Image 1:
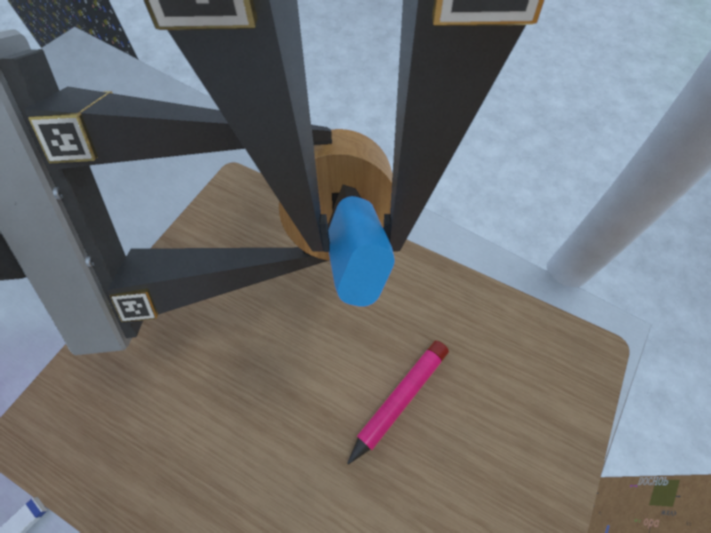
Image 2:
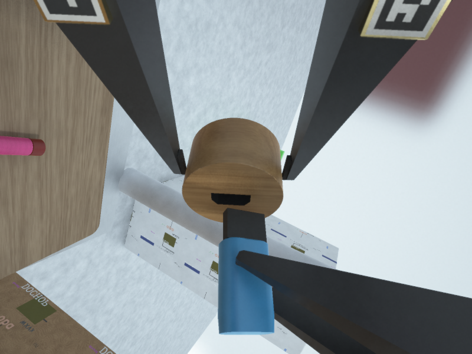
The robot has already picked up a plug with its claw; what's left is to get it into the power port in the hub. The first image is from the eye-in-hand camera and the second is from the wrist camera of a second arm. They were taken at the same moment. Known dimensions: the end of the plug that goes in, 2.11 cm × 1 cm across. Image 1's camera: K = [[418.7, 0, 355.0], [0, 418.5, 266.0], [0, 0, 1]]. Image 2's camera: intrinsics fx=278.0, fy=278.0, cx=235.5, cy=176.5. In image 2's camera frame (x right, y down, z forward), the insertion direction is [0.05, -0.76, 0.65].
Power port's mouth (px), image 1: [343, 213]
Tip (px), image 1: [345, 209]
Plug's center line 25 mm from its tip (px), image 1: [353, 235]
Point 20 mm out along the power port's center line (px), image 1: [343, 236]
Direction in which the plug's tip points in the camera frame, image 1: [-0.14, -0.51, 0.85]
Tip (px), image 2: [242, 214]
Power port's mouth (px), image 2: [230, 199]
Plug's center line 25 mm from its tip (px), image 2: [244, 262]
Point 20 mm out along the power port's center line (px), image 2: [228, 232]
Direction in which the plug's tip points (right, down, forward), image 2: [-0.02, -0.83, 0.55]
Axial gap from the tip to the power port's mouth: 8.7 mm
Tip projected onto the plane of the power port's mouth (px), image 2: [242, 201]
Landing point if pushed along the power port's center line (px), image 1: [345, 200]
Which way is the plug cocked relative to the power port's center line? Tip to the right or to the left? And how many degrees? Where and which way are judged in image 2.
Left, 4°
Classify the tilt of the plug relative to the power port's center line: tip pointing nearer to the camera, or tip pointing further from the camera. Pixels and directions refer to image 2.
Nearer
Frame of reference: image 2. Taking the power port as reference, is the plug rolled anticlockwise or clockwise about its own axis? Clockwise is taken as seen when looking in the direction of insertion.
Clockwise
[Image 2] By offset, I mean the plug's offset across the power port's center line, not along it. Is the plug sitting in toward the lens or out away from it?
out
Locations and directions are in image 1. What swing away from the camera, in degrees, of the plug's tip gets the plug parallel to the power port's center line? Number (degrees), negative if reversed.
-5
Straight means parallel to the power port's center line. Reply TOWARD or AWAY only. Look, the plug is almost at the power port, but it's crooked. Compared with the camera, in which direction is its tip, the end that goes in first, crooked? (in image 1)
AWAY
